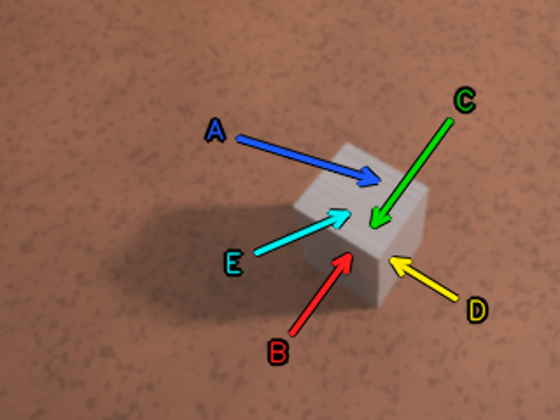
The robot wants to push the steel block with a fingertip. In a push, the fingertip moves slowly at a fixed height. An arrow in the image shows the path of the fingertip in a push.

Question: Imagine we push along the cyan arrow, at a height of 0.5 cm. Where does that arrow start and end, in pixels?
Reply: From [256, 252] to [346, 213]

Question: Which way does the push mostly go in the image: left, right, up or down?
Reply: right

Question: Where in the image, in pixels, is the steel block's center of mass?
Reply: [362, 226]

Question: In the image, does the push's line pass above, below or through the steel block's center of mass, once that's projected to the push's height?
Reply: Above it

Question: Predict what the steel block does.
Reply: It slides, and turns clockwise by about 35° (seen from above).
